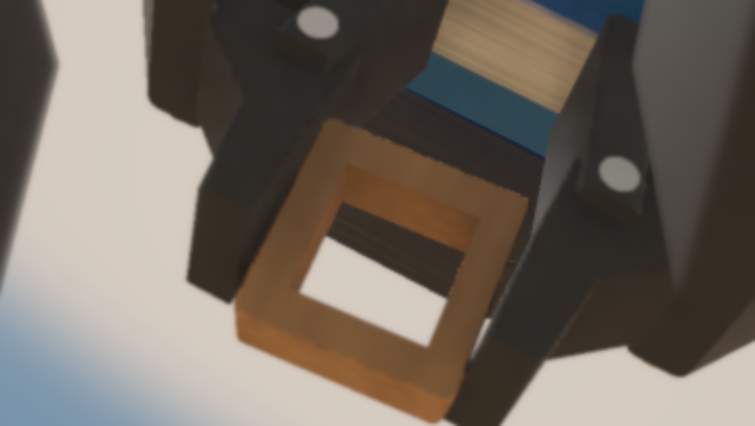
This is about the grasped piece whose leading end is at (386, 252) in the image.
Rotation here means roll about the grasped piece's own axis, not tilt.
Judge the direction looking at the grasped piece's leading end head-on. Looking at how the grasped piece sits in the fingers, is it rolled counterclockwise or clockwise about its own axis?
Counterclockwise
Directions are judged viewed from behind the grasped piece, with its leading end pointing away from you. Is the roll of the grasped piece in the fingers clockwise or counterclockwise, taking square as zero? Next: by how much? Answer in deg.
Clockwise, 4.9 degrees
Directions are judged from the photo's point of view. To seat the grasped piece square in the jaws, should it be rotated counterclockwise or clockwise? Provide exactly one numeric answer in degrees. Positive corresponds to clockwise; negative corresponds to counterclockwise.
4.9
